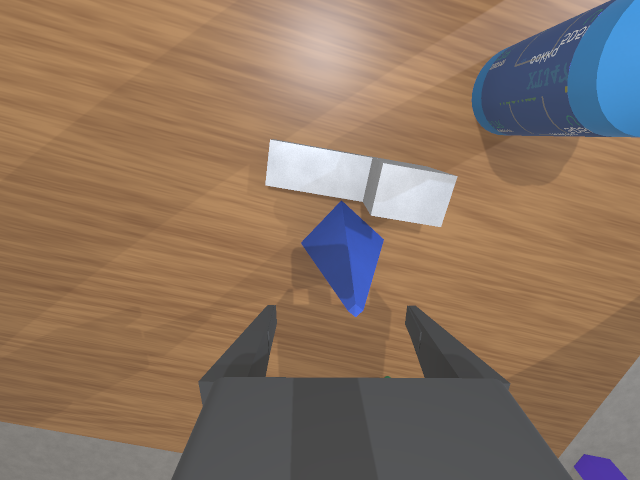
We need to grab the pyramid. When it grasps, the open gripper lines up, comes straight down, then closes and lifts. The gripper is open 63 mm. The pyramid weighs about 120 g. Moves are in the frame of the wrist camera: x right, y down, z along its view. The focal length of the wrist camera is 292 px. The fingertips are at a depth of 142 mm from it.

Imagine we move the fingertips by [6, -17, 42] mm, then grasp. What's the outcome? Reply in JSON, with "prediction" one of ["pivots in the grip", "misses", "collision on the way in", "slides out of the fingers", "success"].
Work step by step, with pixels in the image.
Open fingertips: [295, 270] and [395, 270]
Their height above the table: 90 mm
Way in: clear.
The fingers overlap it by 8 mm from their tips.
They meet a corner or a slope.
That's too steep for friction to hold.
Answer: {"prediction": "slides out of the fingers"}

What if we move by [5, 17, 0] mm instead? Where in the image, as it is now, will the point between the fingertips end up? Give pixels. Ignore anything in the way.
[351, 350]
